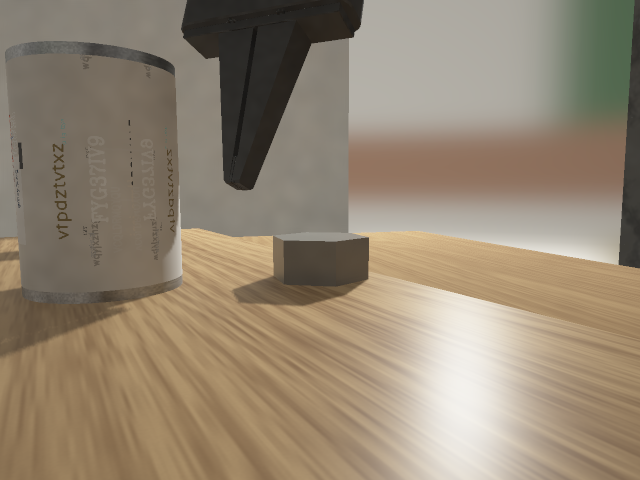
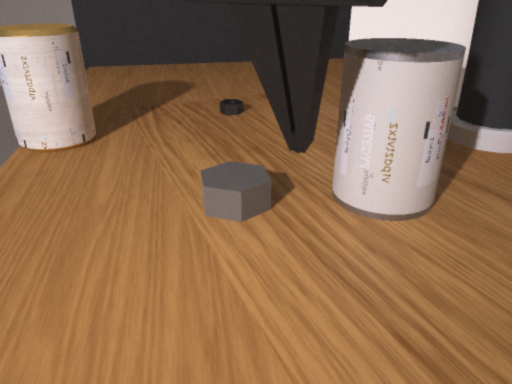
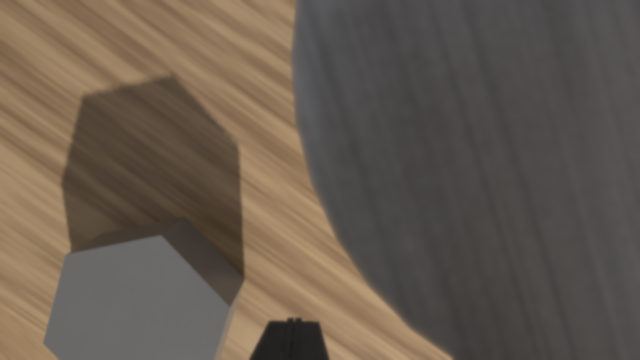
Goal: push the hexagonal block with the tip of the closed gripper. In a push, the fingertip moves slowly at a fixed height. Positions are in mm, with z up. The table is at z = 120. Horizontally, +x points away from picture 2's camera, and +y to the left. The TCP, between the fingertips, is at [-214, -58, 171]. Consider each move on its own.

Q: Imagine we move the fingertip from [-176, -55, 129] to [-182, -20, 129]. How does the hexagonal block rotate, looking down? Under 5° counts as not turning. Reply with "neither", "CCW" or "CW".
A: CCW

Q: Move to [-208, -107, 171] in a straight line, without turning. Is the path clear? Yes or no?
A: No

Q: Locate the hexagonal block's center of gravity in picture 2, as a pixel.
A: [235, 189]

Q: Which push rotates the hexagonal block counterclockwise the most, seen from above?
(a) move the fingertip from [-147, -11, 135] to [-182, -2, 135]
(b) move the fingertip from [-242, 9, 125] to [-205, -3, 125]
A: (a)

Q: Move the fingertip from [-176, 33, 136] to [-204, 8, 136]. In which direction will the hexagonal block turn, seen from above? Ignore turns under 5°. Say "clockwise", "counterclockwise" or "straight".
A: counterclockwise

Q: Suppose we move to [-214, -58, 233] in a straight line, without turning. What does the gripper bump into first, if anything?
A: Nothing

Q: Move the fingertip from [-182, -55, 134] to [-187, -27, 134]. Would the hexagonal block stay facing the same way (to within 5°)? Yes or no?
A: No

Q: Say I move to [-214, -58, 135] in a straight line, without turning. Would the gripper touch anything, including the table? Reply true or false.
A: false

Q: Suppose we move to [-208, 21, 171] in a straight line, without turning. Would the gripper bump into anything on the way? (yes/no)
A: no

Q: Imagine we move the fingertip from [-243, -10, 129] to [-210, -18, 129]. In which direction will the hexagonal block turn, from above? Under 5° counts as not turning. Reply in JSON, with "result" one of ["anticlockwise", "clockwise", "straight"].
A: {"result": "anticlockwise"}

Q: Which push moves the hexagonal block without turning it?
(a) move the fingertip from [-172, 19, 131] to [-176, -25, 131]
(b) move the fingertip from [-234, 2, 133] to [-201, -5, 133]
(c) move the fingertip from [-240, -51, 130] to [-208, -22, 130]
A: (c)
